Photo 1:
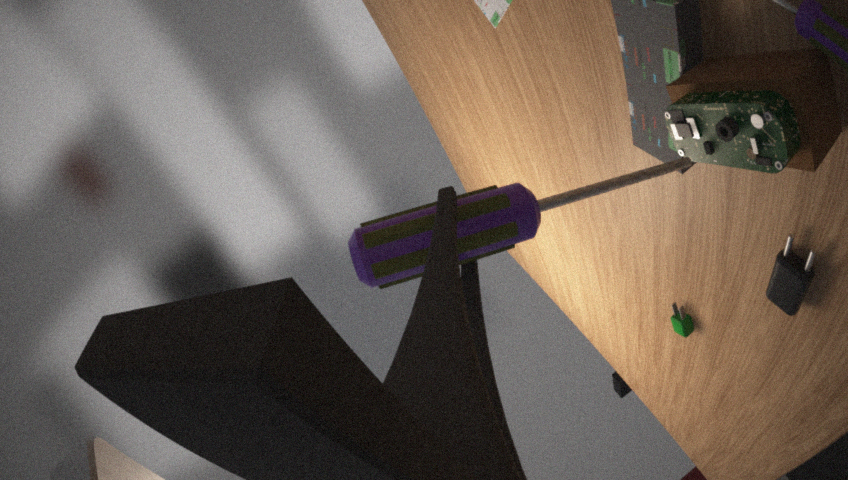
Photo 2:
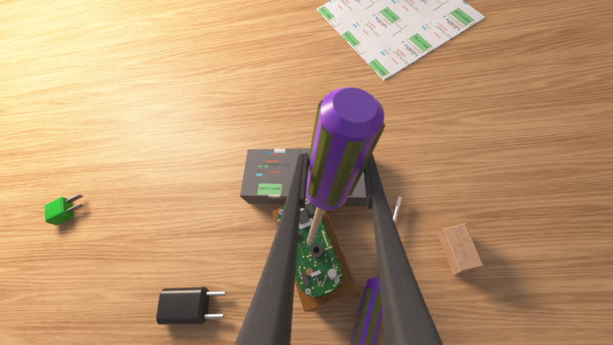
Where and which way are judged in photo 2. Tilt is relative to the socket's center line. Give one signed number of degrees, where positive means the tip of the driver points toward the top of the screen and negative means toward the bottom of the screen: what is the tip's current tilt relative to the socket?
-5.8

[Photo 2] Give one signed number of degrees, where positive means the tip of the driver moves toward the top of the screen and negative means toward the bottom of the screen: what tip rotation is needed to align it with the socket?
5.8

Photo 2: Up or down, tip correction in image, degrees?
Up 5.8°

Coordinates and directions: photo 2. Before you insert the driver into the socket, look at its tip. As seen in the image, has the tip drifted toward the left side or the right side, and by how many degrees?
The left side, 16.4 degrees

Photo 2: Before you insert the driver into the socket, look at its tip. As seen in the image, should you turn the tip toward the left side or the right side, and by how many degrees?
The right side, 16.4 degrees

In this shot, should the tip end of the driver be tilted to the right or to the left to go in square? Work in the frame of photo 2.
It should be tilted to the right.
